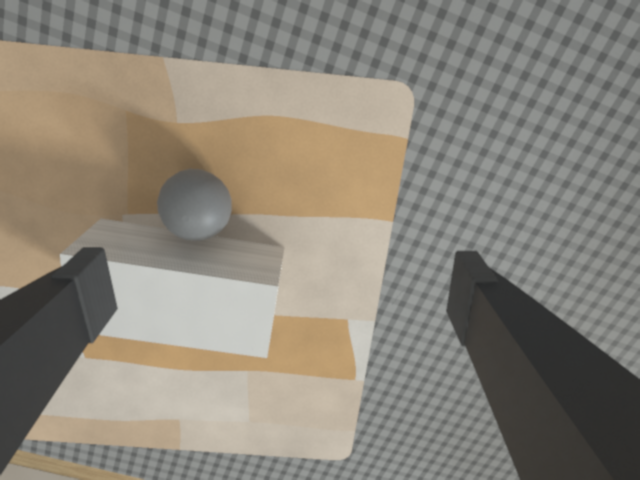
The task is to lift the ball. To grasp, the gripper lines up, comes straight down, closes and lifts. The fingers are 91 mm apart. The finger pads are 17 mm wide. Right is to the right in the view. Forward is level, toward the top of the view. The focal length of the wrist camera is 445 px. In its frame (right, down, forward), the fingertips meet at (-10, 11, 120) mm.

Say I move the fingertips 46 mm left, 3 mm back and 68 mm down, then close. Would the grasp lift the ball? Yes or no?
No

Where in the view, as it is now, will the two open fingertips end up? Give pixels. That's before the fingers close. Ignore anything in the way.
(71, 199) and (293, 201)

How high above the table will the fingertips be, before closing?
29 mm

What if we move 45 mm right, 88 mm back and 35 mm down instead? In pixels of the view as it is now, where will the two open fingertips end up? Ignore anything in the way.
(295, 415) and (508, 417)

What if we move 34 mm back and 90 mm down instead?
(204, 244) and (392, 246)

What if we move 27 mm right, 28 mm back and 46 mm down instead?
(245, 281) and (478, 283)
